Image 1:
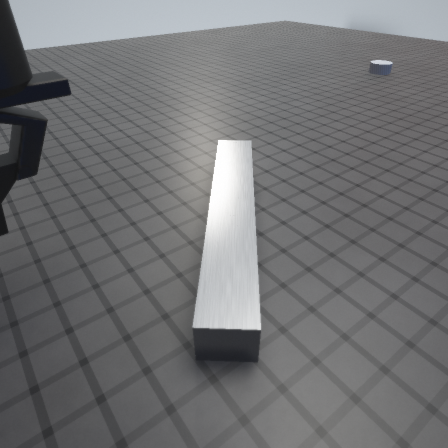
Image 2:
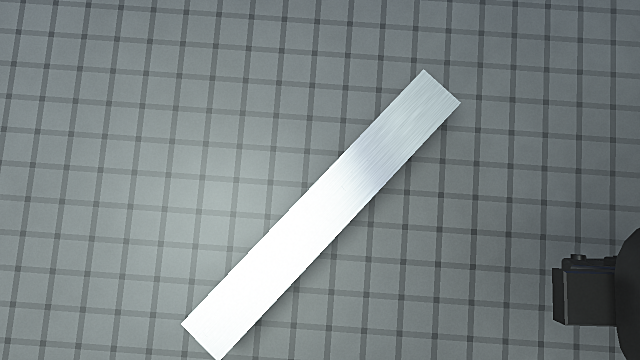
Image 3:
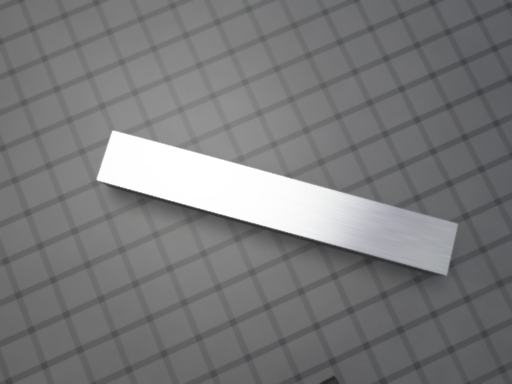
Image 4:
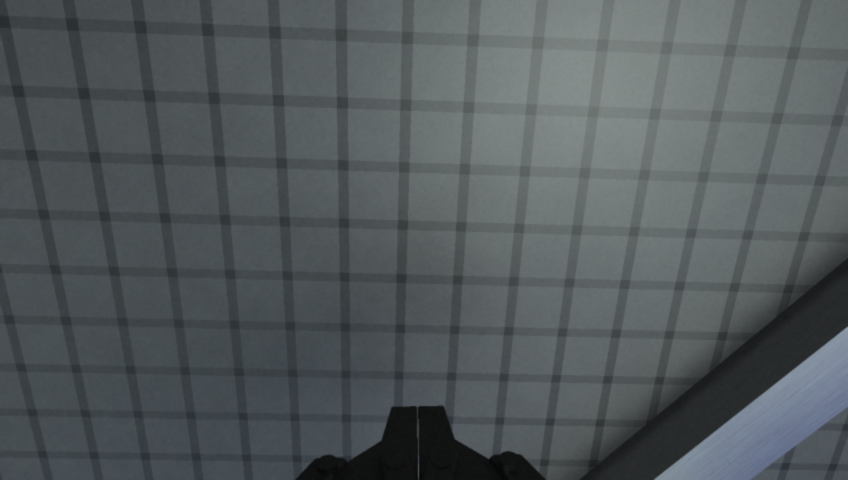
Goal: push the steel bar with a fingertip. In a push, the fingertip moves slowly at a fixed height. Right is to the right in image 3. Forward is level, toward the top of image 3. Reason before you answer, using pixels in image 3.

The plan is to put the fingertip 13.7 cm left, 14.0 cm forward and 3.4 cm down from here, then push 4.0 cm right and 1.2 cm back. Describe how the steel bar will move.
Center of mass: (275, 204)
Path: (57, 139) to (135, 163)
The line of the push goes through the center of mass.
That leaves almost no lever to turn it.
Answer: It slides along with almost no turn.
